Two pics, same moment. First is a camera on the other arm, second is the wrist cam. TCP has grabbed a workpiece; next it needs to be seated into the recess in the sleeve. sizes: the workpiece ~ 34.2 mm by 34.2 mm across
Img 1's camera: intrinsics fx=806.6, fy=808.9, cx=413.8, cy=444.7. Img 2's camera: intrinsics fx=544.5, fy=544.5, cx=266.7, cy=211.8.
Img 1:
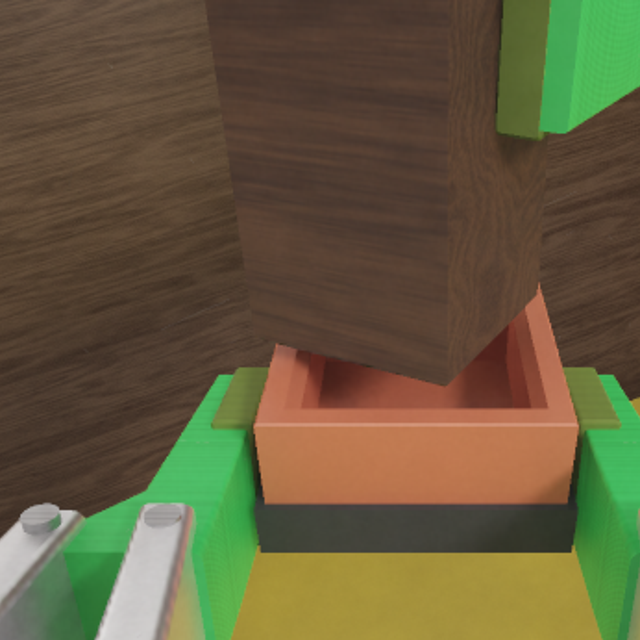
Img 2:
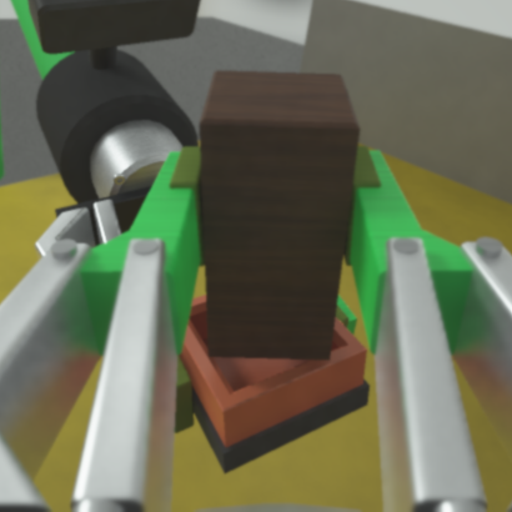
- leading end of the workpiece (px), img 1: (401, 320)
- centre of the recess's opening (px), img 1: (415, 342)
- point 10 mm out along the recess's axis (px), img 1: (416, 287)
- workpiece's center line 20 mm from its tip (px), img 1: (397, 199)
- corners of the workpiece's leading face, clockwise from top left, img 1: (264, 340), (369, 269), (529, 301), (444, 386)
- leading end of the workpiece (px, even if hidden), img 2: (269, 318)
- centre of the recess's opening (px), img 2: (260, 326)
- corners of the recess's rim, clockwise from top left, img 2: (187, 312), (282, 279), (339, 342), (233, 387)
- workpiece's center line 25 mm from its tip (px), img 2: (272, 253)
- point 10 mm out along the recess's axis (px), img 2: (260, 302)
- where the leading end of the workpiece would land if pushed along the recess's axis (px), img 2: (269, 327)
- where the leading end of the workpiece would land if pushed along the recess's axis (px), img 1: (402, 338)

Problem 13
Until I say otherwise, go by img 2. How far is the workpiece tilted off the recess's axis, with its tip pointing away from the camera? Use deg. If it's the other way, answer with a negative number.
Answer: 2

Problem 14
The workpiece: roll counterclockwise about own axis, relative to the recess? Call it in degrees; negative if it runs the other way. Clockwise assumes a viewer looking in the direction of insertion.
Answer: -29

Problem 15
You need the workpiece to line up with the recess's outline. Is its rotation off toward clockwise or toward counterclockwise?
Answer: It's off toward clockwise.

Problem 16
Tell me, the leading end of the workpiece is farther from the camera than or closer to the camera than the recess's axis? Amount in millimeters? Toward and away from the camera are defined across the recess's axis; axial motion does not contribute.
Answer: 0 mm

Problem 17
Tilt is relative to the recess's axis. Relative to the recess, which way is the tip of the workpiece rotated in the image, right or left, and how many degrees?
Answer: Left, 2 degrees

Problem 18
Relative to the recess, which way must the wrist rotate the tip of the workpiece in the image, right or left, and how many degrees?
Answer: Right, 2 degrees

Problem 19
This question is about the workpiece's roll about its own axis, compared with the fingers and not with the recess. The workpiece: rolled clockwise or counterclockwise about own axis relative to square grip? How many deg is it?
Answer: 0°
